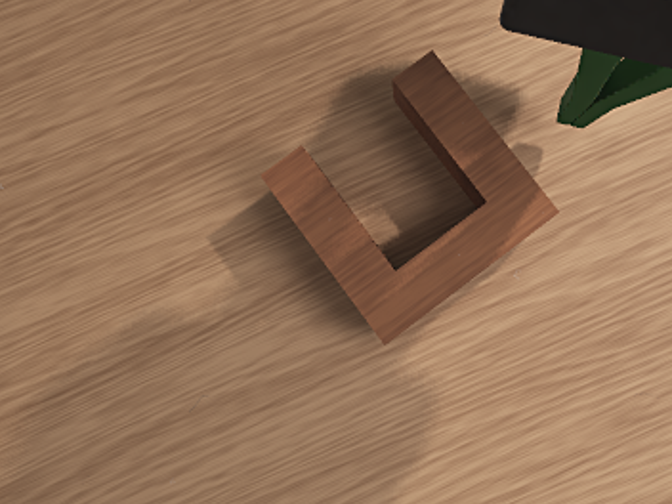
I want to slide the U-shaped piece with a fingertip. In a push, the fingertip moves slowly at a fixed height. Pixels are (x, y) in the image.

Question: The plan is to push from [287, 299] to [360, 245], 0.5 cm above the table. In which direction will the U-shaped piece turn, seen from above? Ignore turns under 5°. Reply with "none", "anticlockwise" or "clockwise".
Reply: none
